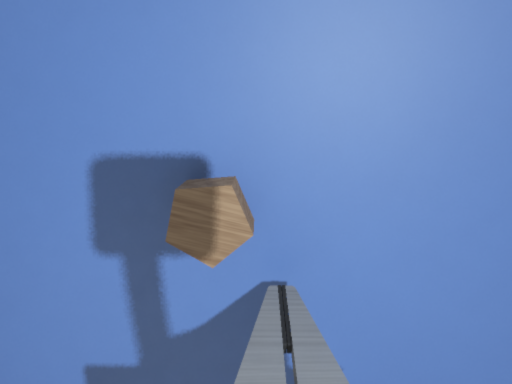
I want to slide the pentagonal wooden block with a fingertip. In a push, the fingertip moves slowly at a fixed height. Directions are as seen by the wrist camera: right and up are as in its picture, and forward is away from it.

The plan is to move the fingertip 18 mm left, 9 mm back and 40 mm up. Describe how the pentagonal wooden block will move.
It slides, and turns counterclockwise by about 40° (seen from above).

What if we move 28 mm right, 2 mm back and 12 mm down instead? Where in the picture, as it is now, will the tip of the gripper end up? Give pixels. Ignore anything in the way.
[348, 317]

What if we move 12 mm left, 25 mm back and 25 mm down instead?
[253, 380]
